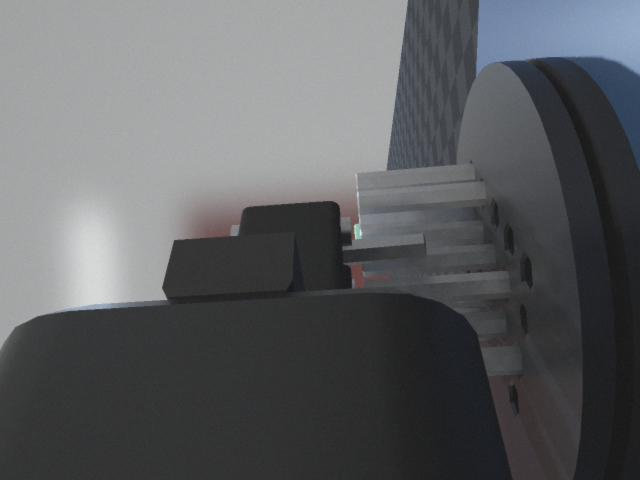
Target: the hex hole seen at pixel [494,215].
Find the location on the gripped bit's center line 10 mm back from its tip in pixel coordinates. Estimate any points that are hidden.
(377, 250)

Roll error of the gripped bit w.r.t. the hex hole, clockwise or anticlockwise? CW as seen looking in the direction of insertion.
Clockwise

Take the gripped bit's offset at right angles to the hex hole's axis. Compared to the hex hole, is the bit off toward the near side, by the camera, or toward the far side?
Toward the near side, 2.4 mm.

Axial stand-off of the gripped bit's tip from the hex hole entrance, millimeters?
15.1 mm

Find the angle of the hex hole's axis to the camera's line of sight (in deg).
76°

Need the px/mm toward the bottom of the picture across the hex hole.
4.8

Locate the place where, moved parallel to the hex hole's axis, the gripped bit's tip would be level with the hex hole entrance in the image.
(499, 240)

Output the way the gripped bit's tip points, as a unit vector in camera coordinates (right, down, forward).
[0.99, -0.09, -0.11]

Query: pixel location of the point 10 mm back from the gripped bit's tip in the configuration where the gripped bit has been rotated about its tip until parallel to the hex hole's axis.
(376, 249)

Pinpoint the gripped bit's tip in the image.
(425, 246)

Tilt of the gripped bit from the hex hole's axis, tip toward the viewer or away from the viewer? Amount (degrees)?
Toward, 2°
